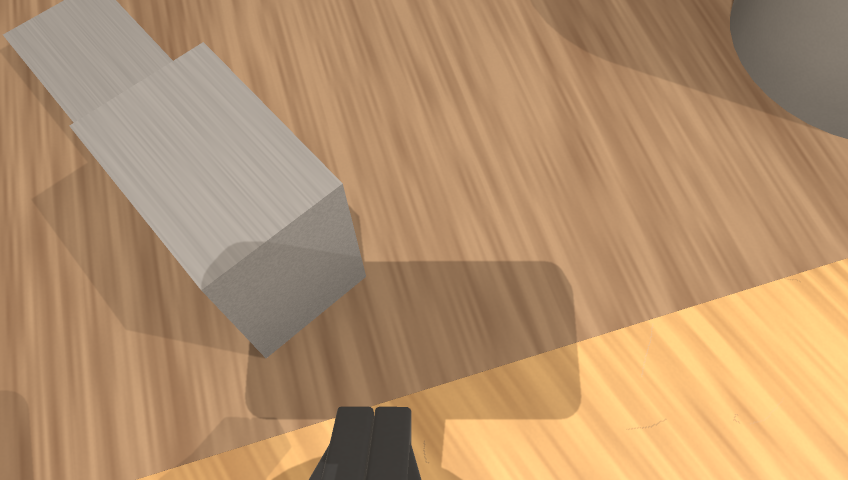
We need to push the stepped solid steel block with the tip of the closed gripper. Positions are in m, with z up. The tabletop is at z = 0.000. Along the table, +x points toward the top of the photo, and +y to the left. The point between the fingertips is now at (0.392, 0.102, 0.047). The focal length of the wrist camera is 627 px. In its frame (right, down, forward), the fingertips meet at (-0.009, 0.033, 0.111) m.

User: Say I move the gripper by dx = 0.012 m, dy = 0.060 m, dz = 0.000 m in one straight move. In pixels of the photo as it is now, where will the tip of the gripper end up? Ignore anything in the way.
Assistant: (57, 360)

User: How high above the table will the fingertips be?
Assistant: 0.047 m

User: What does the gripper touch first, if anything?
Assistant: Nothing
